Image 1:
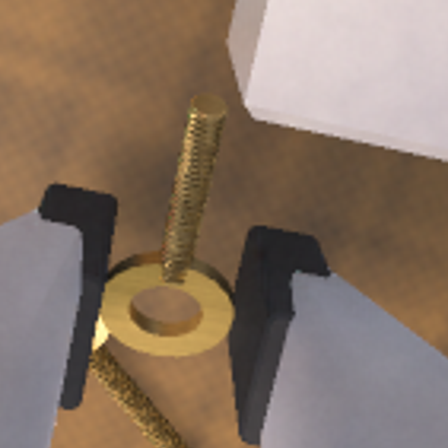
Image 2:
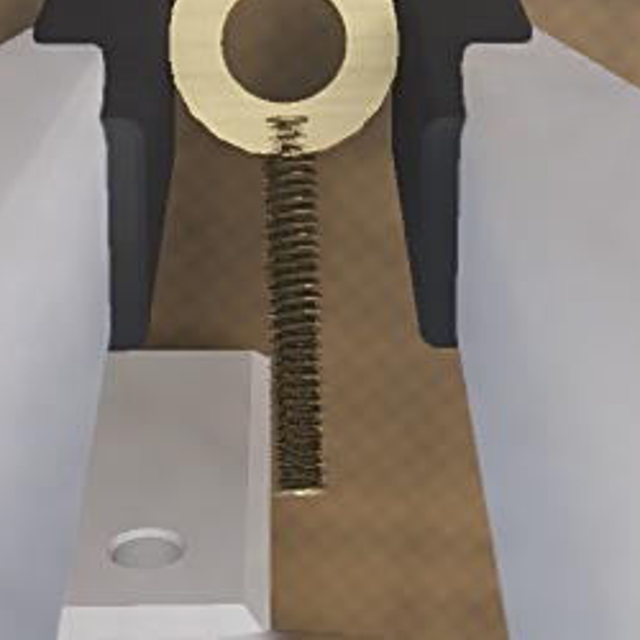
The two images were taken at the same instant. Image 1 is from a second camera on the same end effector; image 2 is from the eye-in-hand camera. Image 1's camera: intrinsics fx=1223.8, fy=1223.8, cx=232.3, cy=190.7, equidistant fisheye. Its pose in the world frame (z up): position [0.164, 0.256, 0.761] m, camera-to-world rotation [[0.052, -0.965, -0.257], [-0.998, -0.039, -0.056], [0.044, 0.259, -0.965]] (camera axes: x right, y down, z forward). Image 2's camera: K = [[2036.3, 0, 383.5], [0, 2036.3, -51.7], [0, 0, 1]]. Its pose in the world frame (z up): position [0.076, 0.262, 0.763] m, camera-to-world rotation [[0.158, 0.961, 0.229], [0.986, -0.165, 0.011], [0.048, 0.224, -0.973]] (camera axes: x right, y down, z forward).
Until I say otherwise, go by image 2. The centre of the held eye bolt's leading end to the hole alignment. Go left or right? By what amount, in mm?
Left, 10.1 mm
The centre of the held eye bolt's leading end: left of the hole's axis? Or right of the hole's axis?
Right
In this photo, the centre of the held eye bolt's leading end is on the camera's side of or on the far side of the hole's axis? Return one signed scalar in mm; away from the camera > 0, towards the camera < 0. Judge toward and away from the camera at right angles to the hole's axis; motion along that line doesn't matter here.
3.6
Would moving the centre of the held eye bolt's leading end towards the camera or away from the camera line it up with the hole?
Towards
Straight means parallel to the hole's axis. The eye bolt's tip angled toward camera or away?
toward
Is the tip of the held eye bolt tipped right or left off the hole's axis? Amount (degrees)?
Right, 1 deg
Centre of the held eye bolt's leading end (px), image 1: [209, 104]
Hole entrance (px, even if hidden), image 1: [312, 118]
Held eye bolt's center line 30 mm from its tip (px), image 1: [167, 301]
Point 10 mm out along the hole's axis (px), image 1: [289, 213]
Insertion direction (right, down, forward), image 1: [0.22, -0.94, -0.24]
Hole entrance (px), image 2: [146, 548]
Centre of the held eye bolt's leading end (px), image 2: [301, 495]
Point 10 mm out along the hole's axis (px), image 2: [144, 405]
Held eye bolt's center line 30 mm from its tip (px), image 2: [284, 52]
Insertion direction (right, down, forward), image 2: [-0.01, 0.97, 0.22]
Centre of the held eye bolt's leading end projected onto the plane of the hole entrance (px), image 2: [301, 516]
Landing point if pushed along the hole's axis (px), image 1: [213, 90]
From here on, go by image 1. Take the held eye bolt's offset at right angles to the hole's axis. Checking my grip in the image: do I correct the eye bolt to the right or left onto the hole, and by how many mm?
Right, 10.4 mm
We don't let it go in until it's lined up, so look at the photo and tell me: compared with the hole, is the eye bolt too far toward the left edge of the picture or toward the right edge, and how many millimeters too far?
Toward the left edge, 10.4 mm
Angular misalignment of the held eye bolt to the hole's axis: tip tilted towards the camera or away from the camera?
Towards
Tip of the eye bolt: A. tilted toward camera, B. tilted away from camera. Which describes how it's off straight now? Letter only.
A
